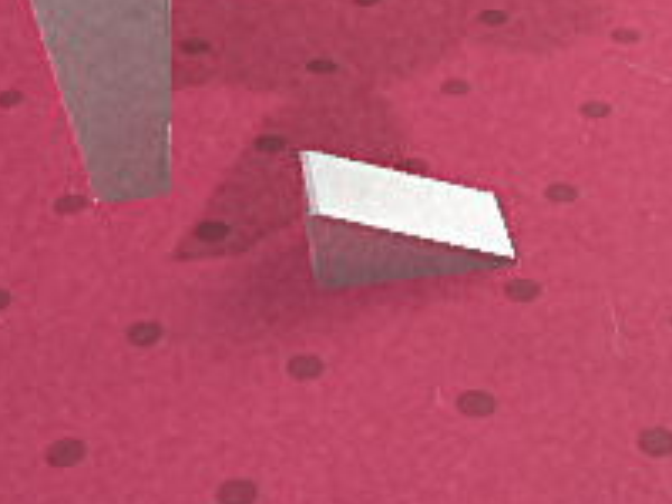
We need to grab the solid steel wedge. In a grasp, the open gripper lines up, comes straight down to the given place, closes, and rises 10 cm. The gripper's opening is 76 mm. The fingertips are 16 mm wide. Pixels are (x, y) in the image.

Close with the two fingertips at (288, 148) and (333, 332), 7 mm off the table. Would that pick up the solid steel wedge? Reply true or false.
true
